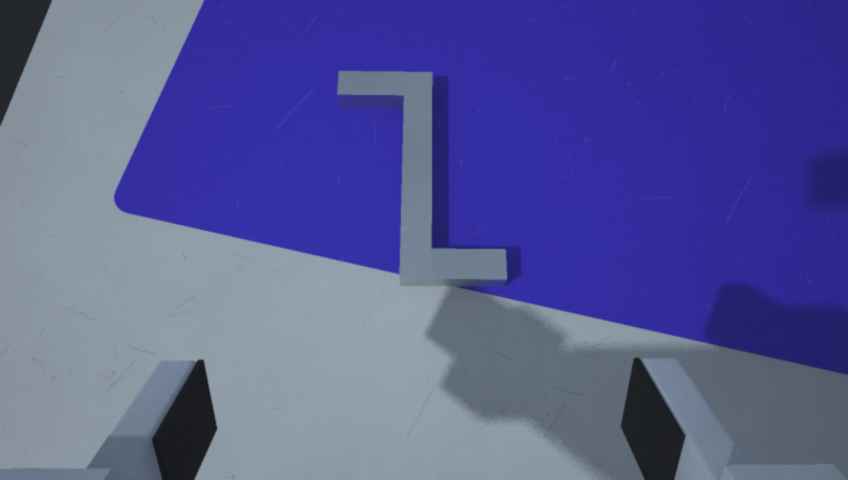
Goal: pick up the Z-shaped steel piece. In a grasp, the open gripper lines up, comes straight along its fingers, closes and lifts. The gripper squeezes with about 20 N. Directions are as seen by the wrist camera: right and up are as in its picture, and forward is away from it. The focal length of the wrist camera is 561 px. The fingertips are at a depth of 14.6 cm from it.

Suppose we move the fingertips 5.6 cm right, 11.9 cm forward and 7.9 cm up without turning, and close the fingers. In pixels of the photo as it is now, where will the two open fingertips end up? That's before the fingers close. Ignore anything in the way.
(426, 157) and (654, 157)

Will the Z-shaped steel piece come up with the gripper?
No.
